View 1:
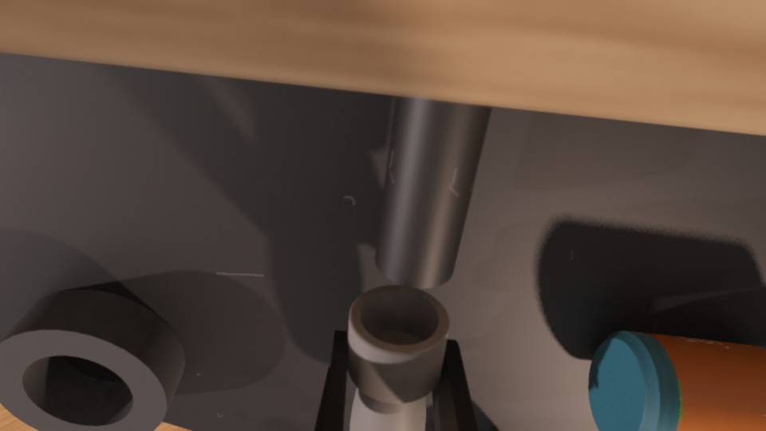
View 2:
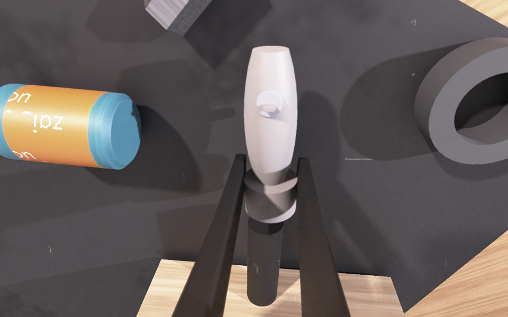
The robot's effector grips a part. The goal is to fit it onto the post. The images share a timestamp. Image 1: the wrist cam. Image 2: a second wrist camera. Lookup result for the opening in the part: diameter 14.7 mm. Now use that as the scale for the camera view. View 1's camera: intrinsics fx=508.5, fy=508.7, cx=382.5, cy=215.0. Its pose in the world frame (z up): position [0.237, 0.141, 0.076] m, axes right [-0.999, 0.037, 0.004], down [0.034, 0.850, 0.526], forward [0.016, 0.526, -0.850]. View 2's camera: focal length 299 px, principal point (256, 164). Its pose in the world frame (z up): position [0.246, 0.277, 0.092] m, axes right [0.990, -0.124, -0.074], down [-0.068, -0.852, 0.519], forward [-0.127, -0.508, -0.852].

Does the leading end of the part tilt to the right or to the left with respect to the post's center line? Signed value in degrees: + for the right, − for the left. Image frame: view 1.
-3
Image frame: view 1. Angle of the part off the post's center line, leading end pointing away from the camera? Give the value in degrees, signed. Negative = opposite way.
0
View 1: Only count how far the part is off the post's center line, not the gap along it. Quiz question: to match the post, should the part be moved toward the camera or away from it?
Away from it
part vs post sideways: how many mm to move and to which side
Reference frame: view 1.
1 mm, right
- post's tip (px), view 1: (414, 262)
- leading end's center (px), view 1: (399, 316)
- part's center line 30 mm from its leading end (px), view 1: (388, 418)
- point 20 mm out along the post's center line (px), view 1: (399, 341)
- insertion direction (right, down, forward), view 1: [0.11, -0.85, -0.52]
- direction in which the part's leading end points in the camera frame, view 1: [0.06, -0.85, -0.53]
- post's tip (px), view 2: (265, 221)
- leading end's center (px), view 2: (270, 206)
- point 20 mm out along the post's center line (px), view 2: (268, 180)
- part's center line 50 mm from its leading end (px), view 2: (270, 69)
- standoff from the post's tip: 0.010 m
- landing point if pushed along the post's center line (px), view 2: (269, 227)
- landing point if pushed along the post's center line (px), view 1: (407, 271)
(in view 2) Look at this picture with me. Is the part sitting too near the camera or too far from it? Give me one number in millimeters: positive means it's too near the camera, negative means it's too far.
+3 mm
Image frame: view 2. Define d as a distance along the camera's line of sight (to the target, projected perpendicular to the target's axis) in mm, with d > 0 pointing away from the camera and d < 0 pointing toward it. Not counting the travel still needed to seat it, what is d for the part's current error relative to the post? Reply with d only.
-3
